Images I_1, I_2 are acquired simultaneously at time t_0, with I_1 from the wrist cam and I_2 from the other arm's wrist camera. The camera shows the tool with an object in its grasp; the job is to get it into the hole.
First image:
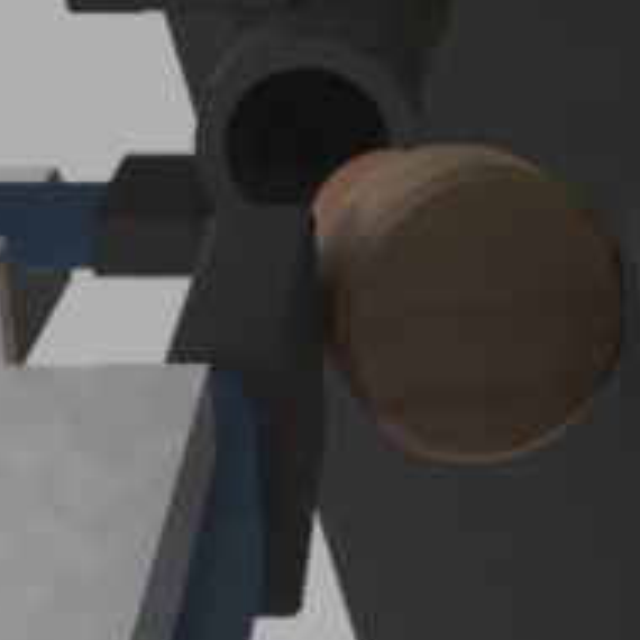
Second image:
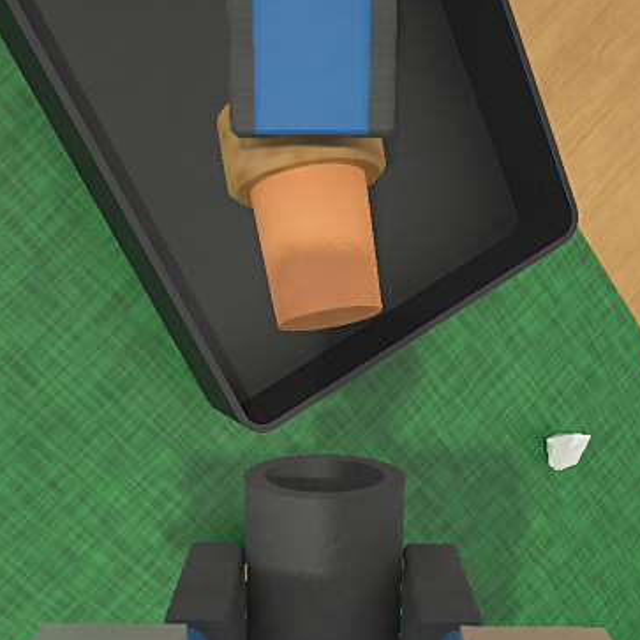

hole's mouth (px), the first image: (307, 147)
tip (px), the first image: (389, 232)
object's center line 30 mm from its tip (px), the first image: (485, 316)
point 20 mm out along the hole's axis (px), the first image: (290, 224)
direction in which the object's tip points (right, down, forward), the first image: [-0.25, -0.18, 0.95]
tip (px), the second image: (330, 318)
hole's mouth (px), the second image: (324, 475)
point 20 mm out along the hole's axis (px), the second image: (325, 333)
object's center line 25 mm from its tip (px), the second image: (301, 146)
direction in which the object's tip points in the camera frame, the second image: [0.17, 0.99, 0.03]
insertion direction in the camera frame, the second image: [-0.01, 0.95, 0.31]
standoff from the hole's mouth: 20.9 mm
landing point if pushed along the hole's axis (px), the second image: (328, 458)
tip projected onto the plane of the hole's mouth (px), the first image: (396, 151)

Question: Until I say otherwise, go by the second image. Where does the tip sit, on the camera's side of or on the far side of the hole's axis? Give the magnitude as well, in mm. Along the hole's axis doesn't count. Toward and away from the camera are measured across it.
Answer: far side, 9.1 mm

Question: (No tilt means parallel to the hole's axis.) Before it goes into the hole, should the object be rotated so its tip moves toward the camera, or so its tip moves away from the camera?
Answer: It should be rotated so its tip moves away from the camera.

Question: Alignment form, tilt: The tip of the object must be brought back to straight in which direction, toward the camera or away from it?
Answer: The tip must be brought back 16° away from the camera.

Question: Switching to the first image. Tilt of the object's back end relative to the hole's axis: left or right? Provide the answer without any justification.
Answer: right

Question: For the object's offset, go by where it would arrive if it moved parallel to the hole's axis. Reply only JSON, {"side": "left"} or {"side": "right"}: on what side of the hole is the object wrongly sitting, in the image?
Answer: {"side": "right"}
